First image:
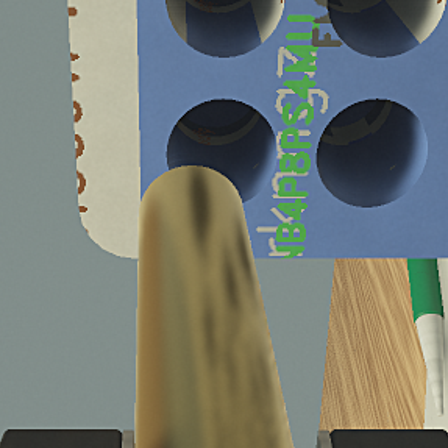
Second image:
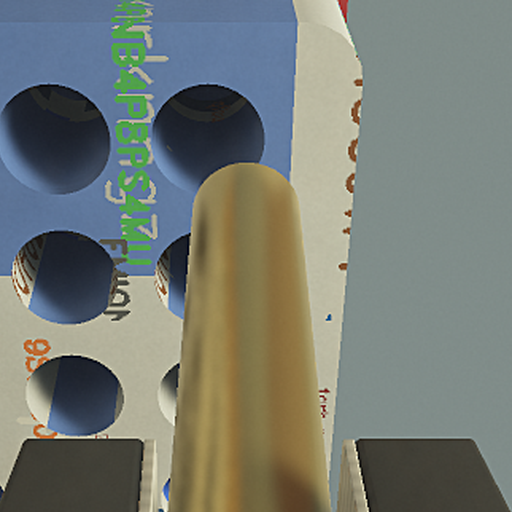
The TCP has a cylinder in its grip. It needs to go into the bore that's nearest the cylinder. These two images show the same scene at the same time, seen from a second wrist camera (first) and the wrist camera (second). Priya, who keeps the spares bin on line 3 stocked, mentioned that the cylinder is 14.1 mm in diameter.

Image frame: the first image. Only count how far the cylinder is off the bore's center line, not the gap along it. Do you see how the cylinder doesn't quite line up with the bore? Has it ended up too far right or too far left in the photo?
It's ended up too far left.

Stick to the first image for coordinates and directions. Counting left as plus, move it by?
-5.0 mm

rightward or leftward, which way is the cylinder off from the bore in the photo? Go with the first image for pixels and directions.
leftward

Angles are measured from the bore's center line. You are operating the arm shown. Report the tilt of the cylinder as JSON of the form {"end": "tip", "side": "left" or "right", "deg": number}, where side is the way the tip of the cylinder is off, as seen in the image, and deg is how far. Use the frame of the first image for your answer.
{"end": "tip", "side": "left", "deg": 2}

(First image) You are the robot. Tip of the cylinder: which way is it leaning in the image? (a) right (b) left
b
